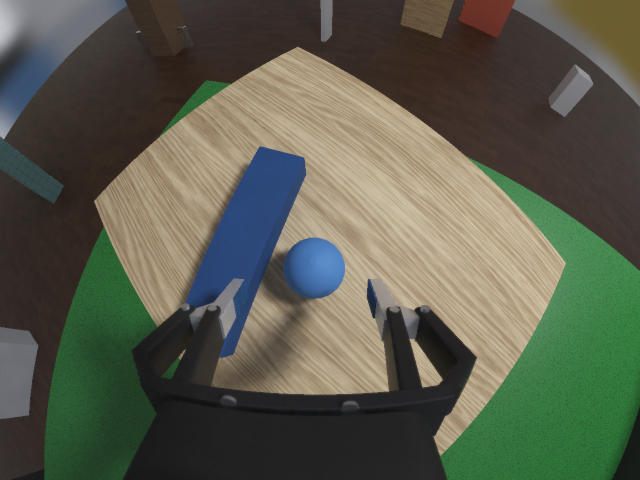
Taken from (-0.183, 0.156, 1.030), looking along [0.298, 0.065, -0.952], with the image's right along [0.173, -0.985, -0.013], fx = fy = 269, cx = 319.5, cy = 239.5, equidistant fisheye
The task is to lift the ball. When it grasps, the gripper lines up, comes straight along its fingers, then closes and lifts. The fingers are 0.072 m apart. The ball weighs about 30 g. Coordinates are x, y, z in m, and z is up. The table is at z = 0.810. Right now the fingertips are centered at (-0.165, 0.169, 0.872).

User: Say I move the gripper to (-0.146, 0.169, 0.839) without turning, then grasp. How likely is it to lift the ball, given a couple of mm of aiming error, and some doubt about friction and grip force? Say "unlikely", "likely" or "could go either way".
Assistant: could go either way

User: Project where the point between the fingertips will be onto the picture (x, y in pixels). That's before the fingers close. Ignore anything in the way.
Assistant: (315, 269)

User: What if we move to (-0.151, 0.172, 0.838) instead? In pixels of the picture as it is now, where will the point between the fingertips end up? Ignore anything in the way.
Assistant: (309, 276)

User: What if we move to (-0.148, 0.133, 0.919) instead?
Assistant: (389, 251)

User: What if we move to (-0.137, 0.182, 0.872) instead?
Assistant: (294, 241)

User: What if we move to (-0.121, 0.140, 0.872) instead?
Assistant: (364, 228)
